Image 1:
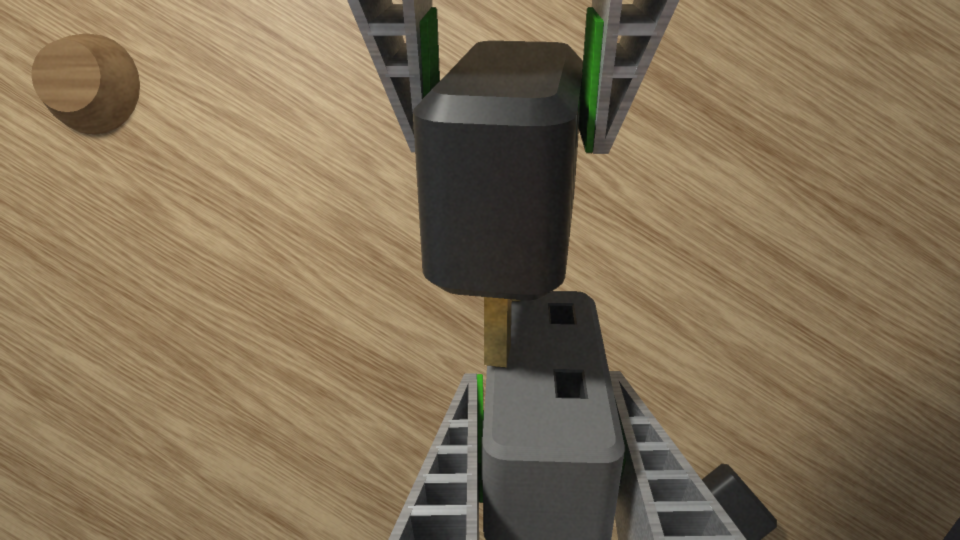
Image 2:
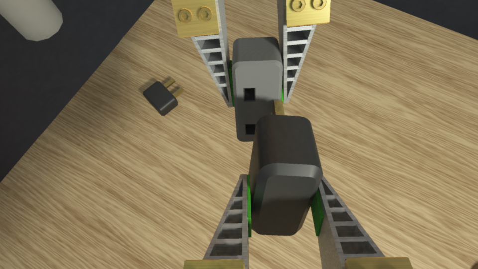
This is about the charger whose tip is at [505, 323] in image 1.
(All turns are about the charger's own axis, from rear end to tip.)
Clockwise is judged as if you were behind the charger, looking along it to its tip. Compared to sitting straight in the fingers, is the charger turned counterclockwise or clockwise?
Clockwise
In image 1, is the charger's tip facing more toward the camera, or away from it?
Away
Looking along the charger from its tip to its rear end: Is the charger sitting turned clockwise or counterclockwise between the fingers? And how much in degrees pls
7° counterclockwise
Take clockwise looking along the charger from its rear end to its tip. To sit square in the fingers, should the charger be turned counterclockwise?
Yes
